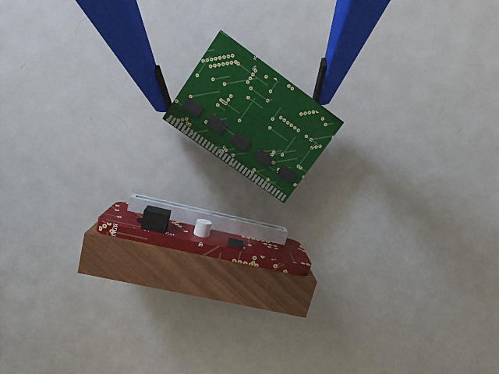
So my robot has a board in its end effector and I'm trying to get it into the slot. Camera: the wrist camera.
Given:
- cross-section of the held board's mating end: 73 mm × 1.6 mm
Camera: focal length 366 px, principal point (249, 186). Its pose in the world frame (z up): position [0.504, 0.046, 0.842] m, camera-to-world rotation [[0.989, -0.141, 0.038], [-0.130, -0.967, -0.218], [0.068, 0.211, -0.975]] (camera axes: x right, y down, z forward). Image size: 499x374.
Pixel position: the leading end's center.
(224, 161)
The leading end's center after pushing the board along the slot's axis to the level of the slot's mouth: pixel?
(212, 210)
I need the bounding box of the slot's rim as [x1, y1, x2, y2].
[136, 195, 282, 229]
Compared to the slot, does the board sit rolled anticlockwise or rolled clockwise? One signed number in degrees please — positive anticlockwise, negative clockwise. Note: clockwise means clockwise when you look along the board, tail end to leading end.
-2.9
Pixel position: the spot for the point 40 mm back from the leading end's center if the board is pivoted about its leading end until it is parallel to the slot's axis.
(244, 80)
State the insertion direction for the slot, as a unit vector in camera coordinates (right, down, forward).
[-0.25, 0.95, 0.19]
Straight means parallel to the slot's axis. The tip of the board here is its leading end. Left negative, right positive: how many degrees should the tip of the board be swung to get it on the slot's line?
21.0°
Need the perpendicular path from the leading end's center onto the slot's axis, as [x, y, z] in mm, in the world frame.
[-0.6, 0.2, 4.6]
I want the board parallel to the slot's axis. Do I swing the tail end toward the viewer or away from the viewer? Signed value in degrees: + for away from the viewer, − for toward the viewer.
-0.2
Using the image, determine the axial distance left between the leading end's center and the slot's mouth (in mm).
25.7 mm
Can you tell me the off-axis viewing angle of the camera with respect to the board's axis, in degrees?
82.7°
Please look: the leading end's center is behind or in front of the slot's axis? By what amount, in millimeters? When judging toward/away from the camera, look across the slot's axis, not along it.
Behind, 4.6 mm
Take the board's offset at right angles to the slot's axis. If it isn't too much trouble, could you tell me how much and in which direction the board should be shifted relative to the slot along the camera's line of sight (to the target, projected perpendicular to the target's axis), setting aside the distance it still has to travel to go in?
4.6 mm toward the camera
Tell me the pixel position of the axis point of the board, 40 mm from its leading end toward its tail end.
(272, 94)
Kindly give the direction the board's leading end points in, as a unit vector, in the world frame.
[-0.68, -0.73, -0.01]
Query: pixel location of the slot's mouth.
(211, 212)
